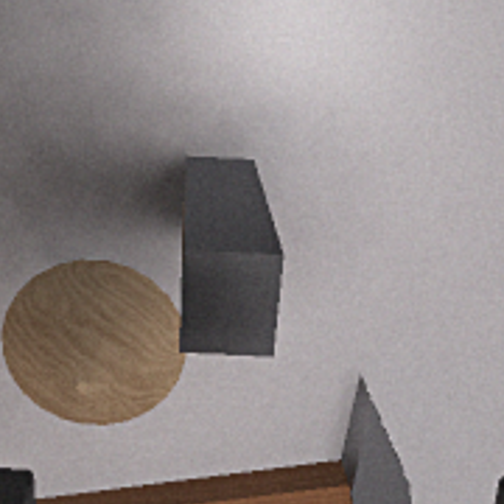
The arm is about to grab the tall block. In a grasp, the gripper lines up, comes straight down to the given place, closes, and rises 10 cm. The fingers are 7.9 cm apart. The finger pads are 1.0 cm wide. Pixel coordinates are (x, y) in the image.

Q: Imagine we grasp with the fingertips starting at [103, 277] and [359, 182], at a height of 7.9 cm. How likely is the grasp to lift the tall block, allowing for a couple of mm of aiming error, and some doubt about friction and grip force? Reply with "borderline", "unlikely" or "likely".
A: borderline
